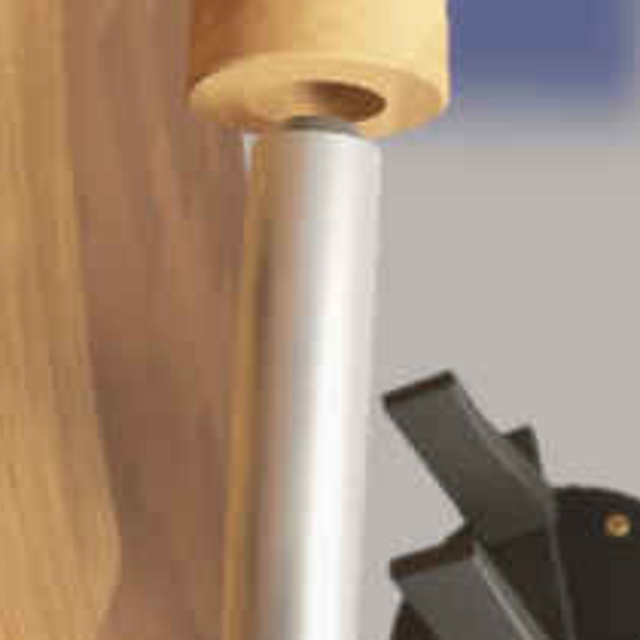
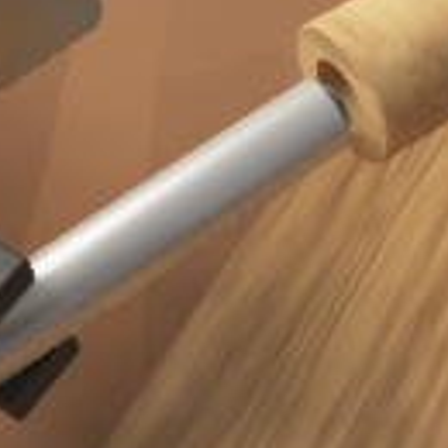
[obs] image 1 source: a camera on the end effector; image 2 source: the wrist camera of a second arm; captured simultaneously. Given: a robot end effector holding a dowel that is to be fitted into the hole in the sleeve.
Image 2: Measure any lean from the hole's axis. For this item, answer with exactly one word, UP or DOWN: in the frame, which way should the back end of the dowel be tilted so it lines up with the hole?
UP

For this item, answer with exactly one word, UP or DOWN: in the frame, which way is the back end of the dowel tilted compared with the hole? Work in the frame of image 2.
DOWN

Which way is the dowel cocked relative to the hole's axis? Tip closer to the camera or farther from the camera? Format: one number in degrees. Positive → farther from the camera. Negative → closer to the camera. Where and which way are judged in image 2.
-1

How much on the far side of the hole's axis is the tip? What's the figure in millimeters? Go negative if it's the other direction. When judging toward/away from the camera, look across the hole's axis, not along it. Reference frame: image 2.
-1.2
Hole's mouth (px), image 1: [316, 104]
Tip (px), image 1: [317, 128]
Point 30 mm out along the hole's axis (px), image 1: [313, 450]
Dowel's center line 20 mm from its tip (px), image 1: [303, 352]
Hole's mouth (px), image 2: [340, 96]
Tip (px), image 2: [337, 107]
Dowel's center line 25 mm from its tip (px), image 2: [194, 200]
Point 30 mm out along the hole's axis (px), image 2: [165, 198]
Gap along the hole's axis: 1.7 mm
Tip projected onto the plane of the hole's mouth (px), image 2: [346, 101]
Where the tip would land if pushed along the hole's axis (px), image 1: [317, 110]
